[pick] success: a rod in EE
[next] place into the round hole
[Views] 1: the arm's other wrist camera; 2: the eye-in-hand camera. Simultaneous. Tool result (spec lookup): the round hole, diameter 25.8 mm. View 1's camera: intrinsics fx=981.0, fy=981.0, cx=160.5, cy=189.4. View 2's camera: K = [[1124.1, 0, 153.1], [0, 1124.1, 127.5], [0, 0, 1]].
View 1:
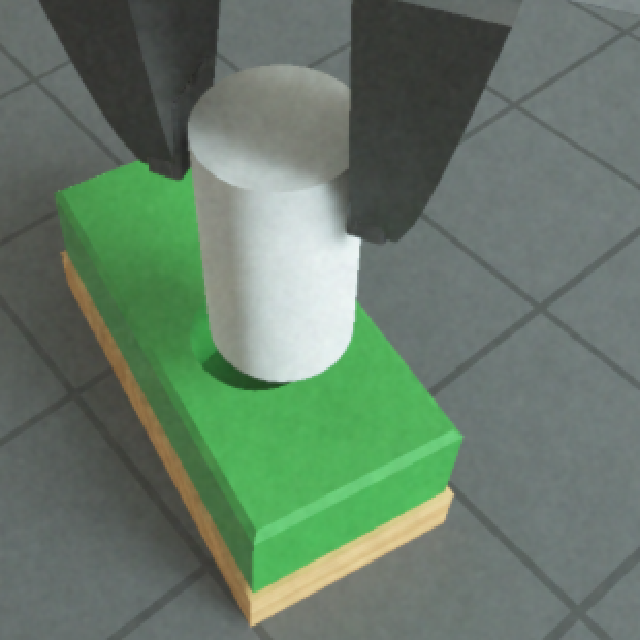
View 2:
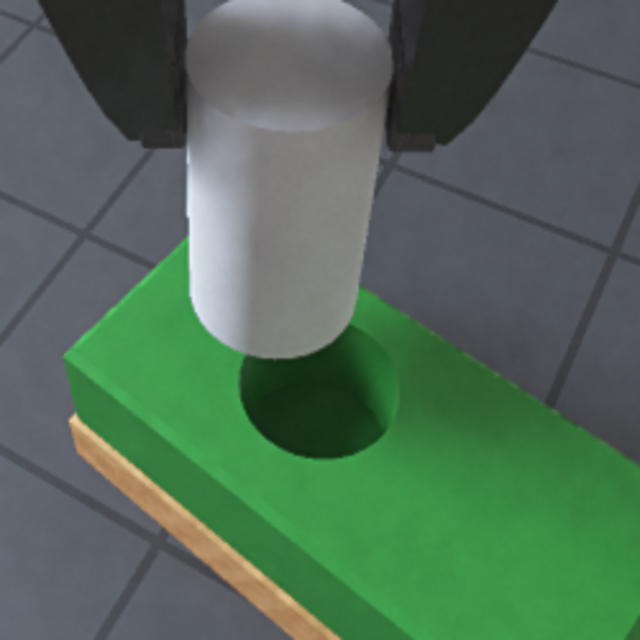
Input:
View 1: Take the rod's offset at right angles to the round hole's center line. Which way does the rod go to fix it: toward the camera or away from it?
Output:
Away from the camera, 9 mm.
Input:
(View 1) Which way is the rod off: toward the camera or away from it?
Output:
Toward the camera, 9 mm.
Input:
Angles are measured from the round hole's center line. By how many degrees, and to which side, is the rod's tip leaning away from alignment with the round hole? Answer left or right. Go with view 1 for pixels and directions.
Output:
2 degrees, right
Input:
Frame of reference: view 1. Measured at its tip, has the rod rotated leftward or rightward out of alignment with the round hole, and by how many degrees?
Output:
Rightward, 2°
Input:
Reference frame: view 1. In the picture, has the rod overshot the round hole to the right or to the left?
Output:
It has overshot to the right.
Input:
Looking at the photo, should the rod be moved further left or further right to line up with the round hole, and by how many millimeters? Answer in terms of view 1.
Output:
Further left, 5 mm
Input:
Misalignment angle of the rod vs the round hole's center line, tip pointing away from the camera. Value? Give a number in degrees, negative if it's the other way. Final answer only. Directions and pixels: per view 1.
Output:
+1
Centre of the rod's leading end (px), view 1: [280, 318]
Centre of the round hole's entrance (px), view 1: [254, 333]
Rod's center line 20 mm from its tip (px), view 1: [279, 249]
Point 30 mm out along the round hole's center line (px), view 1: [255, 237]
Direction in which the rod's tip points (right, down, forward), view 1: [0.10, 0.66, 0.74]
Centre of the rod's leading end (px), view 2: [273, 287]
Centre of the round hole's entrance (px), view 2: [318, 384]
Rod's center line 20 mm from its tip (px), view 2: [278, 204]
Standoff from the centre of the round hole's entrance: 18 mm
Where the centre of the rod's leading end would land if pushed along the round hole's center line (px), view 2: [271, 348]
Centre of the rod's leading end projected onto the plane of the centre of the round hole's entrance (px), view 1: [278, 372]
